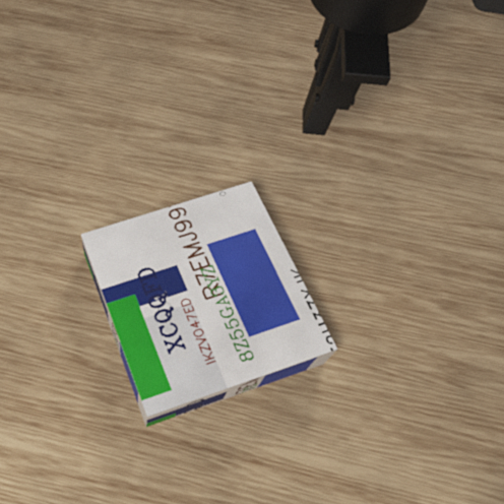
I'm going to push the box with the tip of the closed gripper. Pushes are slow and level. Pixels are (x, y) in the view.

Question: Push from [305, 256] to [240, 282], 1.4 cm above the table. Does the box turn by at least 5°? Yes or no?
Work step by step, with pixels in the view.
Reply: In the view, it goes mostly left.
The center of mass is at [201, 298].
The push's line passes through the center of mass.
Pushing left, through the center of mass, slides it with almost no turn.
Answer: No
